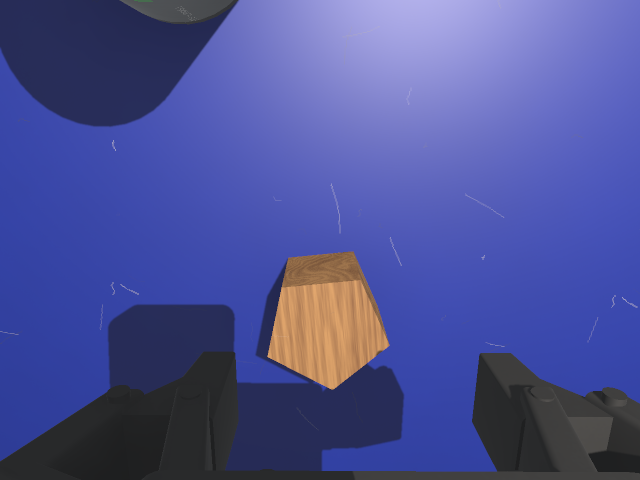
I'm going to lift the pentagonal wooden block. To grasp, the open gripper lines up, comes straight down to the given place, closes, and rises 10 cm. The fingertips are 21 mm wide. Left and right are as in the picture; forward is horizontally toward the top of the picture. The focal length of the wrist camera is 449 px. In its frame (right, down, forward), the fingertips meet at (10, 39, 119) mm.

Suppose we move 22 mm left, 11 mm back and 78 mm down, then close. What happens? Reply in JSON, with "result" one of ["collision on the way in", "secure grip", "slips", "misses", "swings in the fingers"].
{"result": "collision on the way in"}
